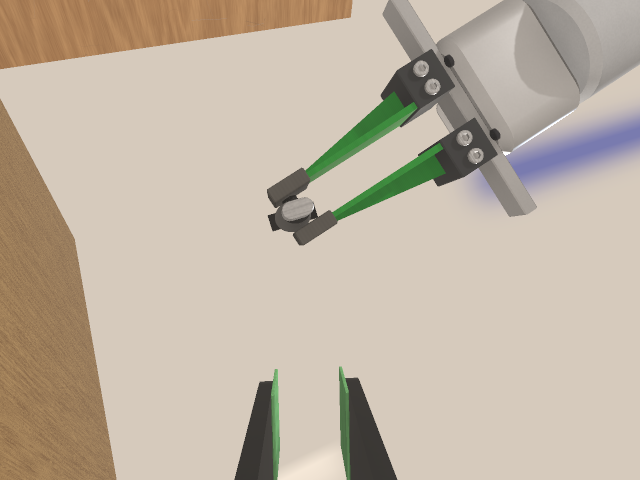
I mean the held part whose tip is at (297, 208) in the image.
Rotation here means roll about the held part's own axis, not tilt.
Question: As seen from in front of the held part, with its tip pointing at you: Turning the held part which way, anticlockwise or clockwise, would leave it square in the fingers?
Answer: Anticlockwise

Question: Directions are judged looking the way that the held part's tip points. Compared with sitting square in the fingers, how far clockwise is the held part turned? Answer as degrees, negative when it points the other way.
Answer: -16

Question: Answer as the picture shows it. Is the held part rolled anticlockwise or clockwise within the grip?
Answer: Clockwise

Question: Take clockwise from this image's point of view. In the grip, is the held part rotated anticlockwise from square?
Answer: No
